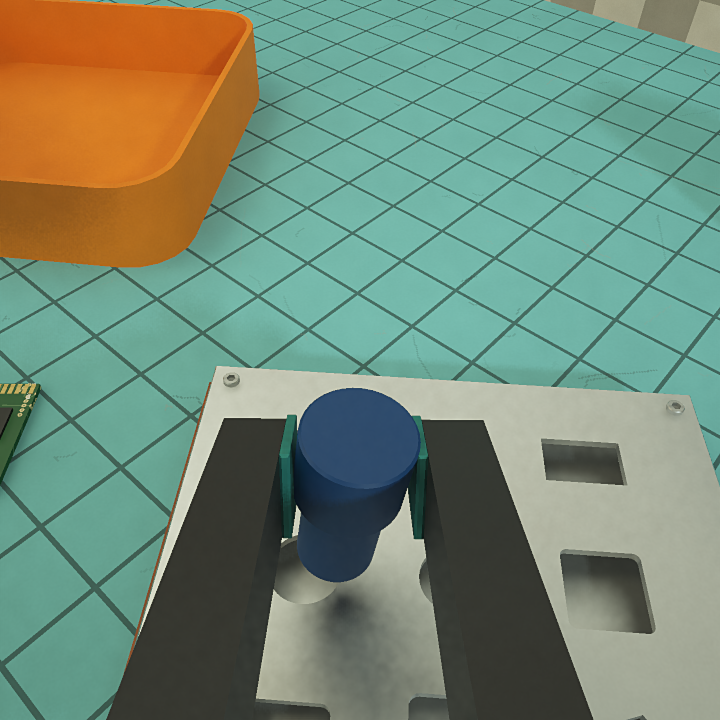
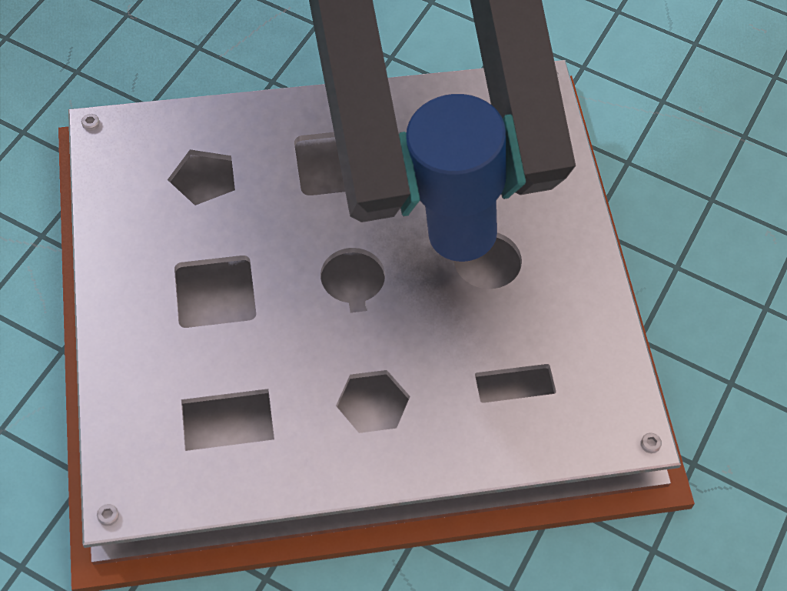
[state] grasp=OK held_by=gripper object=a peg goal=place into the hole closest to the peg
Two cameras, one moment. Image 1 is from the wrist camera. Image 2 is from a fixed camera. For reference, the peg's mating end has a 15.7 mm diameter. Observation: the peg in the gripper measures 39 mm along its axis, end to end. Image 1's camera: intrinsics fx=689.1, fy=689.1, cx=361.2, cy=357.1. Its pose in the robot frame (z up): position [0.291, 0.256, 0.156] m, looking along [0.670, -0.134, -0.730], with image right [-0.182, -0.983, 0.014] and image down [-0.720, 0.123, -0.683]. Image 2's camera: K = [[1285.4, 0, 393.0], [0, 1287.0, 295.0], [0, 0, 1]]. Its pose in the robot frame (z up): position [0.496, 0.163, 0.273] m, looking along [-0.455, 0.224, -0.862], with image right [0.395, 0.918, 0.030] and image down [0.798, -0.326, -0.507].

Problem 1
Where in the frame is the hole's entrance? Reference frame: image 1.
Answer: [305, 567]

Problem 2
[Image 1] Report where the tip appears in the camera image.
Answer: [335, 547]

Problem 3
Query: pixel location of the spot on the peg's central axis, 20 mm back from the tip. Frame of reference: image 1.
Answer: [346, 494]

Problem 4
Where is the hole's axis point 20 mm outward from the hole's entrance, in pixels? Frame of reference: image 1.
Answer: [300, 520]

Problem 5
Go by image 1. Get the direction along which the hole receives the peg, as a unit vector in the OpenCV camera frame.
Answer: [-0.01, 0.68, 0.73]

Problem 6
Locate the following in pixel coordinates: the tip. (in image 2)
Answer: [462, 233]

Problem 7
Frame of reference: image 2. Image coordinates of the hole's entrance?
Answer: [487, 259]

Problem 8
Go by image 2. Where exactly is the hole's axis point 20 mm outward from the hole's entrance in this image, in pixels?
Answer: [496, 211]

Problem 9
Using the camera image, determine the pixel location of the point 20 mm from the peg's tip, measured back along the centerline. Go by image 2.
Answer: [459, 184]

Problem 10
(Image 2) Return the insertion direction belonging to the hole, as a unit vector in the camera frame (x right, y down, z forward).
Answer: [-0.03, 0.51, 0.86]

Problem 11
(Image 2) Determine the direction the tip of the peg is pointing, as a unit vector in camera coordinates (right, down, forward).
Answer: [0.09, 0.49, 0.87]

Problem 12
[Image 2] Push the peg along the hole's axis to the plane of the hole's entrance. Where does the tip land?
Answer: [459, 260]

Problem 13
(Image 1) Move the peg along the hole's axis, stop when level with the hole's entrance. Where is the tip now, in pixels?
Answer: [336, 572]

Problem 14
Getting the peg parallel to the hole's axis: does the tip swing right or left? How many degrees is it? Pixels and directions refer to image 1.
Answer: 7° right

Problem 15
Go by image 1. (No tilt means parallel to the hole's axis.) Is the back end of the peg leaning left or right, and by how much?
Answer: Right, 7°

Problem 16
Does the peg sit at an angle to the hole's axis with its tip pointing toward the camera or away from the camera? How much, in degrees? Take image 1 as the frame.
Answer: 1° away

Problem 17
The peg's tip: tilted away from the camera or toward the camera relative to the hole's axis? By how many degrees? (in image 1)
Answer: 1° away

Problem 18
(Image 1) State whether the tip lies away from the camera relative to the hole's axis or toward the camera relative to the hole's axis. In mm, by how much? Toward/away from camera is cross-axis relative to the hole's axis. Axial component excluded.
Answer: 1.8 mm toward

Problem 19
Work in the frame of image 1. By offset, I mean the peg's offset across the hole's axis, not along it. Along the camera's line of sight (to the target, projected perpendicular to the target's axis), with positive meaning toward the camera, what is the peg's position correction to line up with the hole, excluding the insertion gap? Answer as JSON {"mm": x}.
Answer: {"mm": -1.8}

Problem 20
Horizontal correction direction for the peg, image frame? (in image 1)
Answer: left

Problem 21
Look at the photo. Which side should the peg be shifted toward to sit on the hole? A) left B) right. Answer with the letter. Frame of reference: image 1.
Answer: A

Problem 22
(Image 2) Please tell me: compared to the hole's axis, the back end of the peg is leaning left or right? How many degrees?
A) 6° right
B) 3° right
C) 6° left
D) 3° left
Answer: C

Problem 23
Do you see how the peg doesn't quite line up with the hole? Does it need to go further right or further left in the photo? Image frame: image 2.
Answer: It needs to go further right.

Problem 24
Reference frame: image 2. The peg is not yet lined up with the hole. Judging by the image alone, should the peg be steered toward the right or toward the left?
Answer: Toward the right
